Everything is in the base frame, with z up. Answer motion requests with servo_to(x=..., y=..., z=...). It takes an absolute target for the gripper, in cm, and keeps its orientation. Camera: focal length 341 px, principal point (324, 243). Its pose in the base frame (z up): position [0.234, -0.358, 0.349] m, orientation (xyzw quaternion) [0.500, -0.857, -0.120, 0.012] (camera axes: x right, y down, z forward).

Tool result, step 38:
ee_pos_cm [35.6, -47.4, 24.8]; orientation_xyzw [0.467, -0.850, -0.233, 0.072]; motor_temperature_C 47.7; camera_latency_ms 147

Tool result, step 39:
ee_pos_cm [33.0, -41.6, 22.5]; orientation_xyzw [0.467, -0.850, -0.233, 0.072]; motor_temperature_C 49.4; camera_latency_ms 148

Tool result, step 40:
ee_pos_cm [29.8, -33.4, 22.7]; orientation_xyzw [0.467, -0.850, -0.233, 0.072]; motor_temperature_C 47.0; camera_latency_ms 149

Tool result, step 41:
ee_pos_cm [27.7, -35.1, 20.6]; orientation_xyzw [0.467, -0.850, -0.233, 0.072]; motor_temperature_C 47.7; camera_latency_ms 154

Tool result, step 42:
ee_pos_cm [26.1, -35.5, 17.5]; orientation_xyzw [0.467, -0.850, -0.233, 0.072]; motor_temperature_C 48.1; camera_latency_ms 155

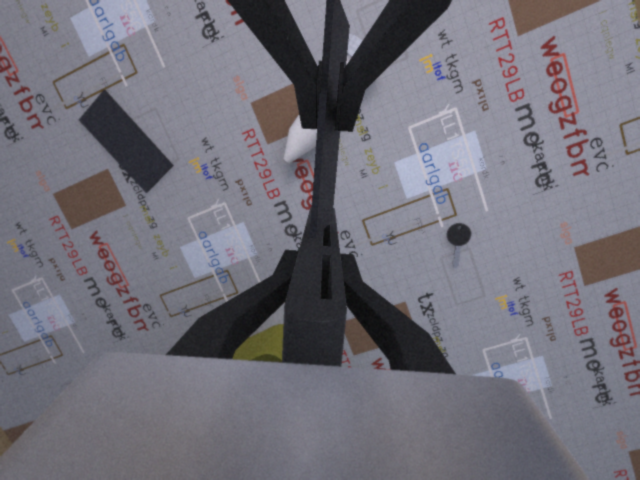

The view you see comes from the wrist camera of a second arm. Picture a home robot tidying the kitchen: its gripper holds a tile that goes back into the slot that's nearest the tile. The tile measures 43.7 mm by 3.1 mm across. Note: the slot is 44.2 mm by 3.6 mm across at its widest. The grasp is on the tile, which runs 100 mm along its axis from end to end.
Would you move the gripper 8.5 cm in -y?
servo_to(x=26.1, y=-44.0, z=17.5)
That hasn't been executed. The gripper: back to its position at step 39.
servo_to(x=33.0, y=-41.6, z=22.5)
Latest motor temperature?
48.1 C
